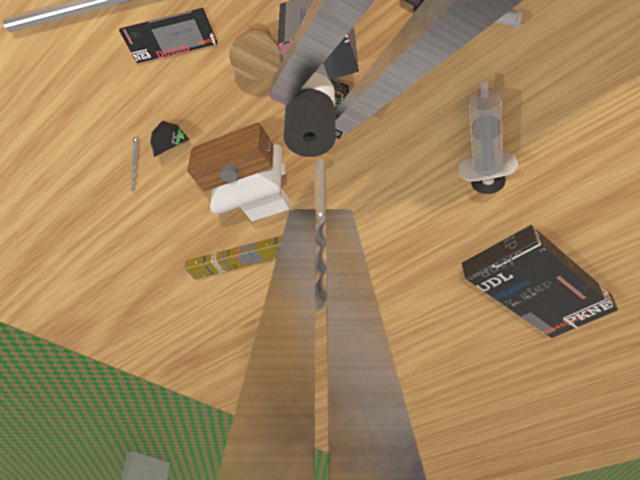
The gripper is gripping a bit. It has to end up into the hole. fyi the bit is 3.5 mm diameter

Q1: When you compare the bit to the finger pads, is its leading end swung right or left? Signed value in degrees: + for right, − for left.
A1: 0

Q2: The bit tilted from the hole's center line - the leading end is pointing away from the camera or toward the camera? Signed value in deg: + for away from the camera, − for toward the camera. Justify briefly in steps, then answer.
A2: If it were straight, the bit would be seen about 42° from end-on
It's seen about 40° from end-on
Its back end leans 42 - 40 = 2° toward the camera, so its leading end points away from the camera
So: 2

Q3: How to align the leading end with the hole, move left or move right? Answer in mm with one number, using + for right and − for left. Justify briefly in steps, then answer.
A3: Leading end at [320, 163], hole at [309, 137]
Gap along the axis ≈ 11.7 mm
Pushed straight in, it lands at [320, 137]
Its miss has a component of 10.5 px right
Scale that way ≈ 3.2 px/mm
Offset = 10.5 / 3.2 = 3.3 mm
So: -3.3

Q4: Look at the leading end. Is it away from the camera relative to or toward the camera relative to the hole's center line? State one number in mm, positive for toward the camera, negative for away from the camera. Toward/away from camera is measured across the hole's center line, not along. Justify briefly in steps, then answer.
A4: Leading end at [320, 163], hole at [309, 137]
Gap along the axis ≈ 11.7 mm
Pushed straight in, it lands at [320, 137]
Its miss has a component of 0.5 px away from the camera
Scale that way ≈ 2.52 px/mm
Offset = 0.5 / 2.52 = 0.2 mm
So: -0.2

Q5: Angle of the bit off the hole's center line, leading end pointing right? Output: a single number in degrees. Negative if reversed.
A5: 0

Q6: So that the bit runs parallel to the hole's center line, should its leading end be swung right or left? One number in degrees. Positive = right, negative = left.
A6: 0
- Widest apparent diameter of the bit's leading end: 12 px
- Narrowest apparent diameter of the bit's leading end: 9 px
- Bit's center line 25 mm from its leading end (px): [320, 222]
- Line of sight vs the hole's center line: 39°
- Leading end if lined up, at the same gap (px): [309, 162]
